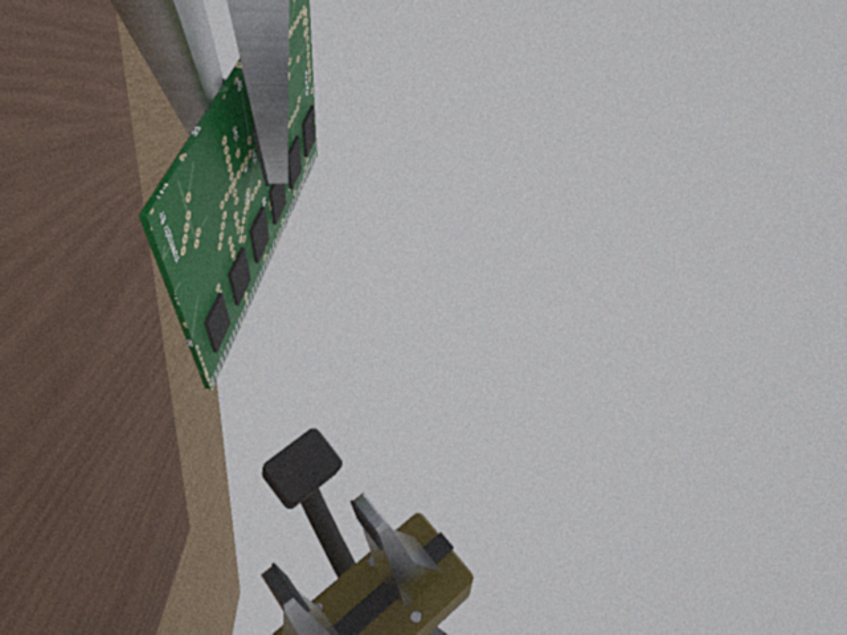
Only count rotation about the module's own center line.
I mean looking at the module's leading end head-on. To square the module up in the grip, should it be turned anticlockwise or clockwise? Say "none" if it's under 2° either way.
Clockwise
